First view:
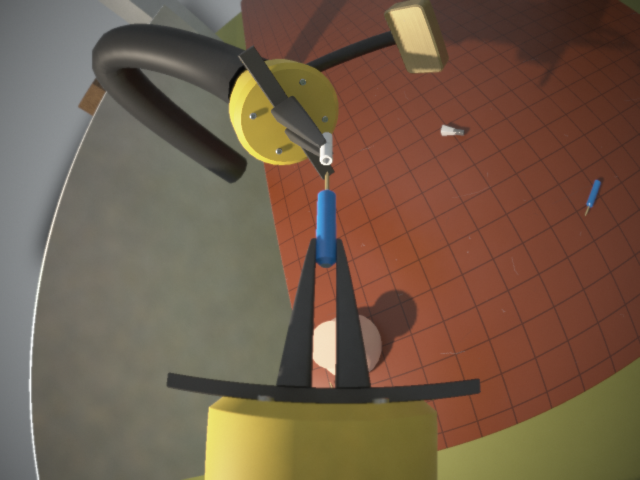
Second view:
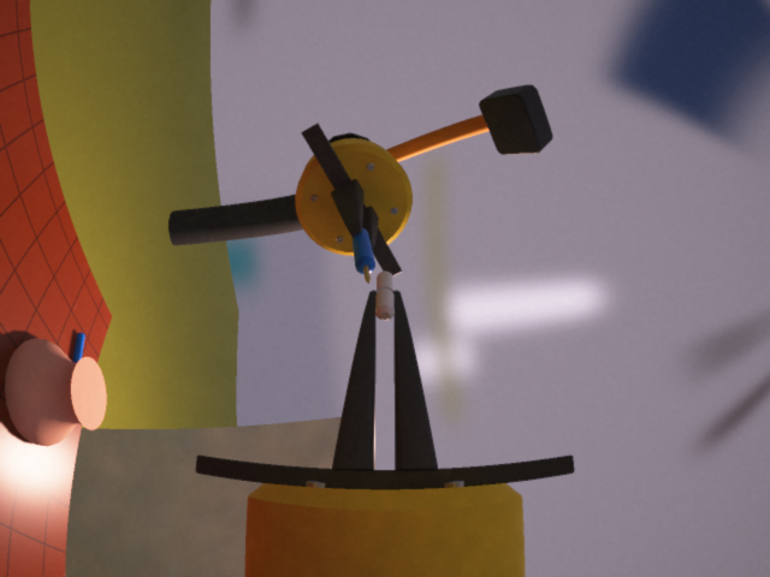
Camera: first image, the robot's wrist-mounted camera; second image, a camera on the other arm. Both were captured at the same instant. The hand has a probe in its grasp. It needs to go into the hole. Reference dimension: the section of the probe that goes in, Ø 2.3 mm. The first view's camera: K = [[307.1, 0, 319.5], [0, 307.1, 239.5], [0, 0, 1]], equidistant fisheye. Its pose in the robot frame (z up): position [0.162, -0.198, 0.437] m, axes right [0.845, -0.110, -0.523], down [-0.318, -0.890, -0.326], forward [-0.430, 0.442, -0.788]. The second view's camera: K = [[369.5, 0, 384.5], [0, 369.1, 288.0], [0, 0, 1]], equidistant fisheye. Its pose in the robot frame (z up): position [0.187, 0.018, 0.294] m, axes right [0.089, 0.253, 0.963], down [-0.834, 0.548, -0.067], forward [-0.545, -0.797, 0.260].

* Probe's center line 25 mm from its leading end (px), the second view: (363, 256)
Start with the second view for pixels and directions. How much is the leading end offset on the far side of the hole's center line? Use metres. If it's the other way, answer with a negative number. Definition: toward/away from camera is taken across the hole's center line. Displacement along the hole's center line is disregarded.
0.0029
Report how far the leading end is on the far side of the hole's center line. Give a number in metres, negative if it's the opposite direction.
0.0029
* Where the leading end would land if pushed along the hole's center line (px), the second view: (368, 283)
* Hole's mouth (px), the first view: (326, 160)
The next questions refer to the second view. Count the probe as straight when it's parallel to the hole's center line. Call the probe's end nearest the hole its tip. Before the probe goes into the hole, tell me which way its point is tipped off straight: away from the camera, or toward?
Toward
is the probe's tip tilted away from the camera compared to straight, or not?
no
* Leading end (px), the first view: (327, 171)
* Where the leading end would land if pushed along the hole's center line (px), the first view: (327, 171)
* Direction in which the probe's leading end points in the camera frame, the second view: [0.13, 0.49, -0.86]
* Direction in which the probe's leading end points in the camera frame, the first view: [0.02, -0.86, 0.51]
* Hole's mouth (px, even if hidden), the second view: (384, 277)
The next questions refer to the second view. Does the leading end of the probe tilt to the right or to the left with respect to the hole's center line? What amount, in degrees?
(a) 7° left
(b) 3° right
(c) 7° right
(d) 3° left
c
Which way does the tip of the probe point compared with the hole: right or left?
Right
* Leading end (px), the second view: (368, 283)
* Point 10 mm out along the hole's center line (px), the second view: (384, 264)
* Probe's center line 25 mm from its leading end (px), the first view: (326, 210)
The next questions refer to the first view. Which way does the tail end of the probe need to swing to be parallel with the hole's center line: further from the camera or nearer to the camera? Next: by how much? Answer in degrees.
Nearer, 8°
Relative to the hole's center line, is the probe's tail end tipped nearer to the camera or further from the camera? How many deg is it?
Further, 8°
